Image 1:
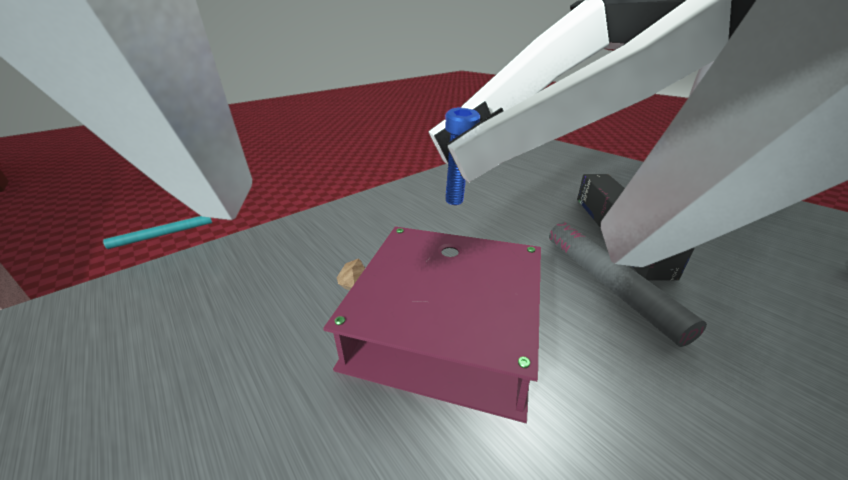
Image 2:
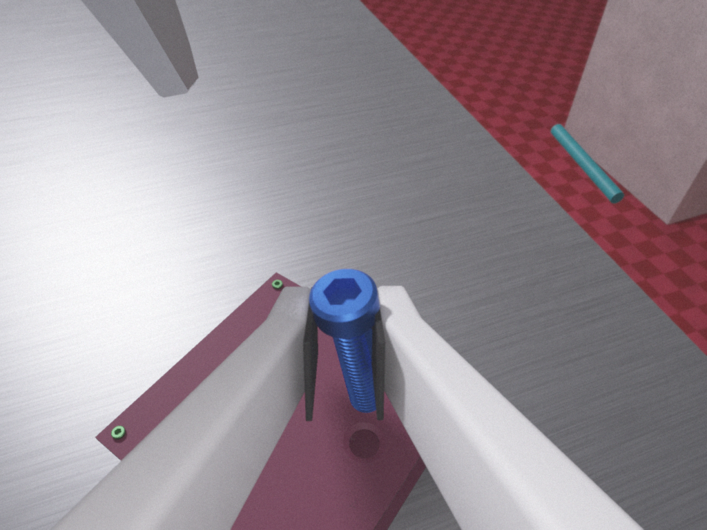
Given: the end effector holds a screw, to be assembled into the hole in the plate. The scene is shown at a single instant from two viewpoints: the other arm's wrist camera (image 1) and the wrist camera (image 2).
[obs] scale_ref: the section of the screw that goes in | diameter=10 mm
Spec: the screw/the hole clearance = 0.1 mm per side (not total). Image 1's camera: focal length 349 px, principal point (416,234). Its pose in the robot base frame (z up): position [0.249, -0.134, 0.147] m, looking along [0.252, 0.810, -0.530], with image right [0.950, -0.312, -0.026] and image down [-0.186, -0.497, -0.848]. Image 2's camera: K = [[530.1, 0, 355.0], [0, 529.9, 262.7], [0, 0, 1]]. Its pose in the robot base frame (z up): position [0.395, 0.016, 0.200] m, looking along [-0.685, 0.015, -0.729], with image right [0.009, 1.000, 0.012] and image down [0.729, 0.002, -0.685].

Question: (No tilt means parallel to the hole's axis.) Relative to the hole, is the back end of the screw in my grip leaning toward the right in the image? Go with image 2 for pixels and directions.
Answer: No
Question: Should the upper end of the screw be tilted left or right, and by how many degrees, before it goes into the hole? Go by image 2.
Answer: Right, 8 degrees
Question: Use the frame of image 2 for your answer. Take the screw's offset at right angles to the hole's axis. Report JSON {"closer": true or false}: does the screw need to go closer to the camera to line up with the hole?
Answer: {"closer": false}
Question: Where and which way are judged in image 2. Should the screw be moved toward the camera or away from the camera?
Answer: away from the camera
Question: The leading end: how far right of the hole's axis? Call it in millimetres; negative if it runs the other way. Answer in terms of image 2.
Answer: 0
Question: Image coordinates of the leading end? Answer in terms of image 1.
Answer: (454,200)
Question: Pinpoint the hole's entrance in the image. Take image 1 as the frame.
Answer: (450,250)
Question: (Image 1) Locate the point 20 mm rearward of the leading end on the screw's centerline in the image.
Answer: (457,167)
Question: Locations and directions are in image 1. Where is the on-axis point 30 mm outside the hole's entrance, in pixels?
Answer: (451,204)
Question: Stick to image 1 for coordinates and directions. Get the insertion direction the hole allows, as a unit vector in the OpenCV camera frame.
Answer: [0.03, 0.85, 0.53]
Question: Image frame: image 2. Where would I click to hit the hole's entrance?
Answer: (364,442)
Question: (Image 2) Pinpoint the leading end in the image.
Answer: (367,398)
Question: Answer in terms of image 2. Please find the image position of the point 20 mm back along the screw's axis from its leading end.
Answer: (358,359)
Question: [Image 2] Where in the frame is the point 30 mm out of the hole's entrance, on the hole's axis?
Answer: (366,397)
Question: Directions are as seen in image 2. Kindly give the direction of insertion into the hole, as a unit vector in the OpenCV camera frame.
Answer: [-0.01, 0.68, 0.73]
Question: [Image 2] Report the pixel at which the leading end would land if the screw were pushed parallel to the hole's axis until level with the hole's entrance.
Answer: (364,446)
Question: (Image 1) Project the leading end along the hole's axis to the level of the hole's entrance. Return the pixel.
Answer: (452,249)
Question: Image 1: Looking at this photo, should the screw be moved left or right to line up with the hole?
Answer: It should be moved left.
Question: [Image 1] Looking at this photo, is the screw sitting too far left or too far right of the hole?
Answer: It's sitting too far right.
